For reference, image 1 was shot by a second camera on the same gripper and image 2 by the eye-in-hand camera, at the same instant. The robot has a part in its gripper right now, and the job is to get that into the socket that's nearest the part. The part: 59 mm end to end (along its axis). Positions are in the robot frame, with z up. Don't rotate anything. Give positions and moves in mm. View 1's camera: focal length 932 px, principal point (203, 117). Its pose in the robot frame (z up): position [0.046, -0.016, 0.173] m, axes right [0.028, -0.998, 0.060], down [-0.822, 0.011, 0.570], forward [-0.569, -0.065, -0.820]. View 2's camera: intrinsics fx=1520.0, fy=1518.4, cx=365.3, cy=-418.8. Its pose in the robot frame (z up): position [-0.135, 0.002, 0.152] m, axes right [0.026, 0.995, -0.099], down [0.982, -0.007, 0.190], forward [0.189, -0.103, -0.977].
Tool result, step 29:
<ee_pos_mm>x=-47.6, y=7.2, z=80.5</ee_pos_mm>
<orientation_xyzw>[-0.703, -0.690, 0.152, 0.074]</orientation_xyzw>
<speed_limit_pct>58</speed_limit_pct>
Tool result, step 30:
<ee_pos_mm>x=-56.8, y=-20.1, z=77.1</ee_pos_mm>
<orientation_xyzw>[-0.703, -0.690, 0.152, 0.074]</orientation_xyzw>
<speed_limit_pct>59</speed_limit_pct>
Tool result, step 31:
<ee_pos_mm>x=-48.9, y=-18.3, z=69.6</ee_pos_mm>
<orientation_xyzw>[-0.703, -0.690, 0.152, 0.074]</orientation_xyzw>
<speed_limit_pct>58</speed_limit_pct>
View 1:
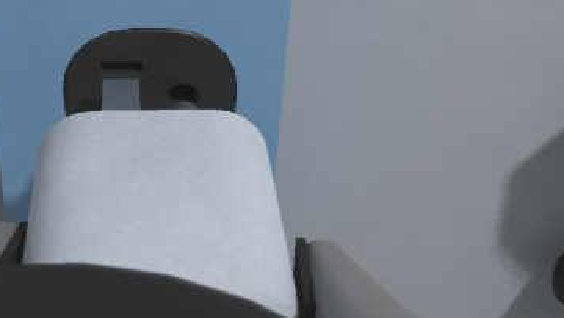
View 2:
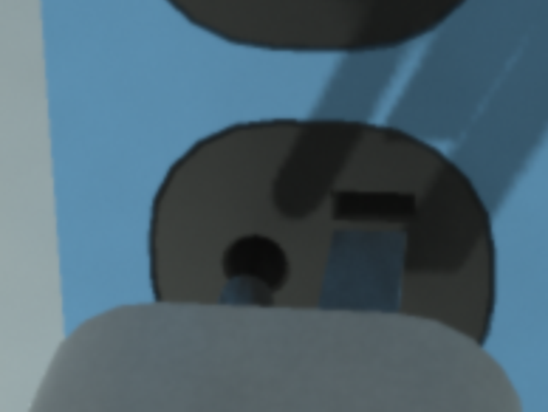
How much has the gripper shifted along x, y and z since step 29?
x=-1.3, y=-25.5, z=-10.9

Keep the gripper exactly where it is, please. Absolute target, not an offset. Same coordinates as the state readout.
x=-48.9, y=-18.3, z=69.6
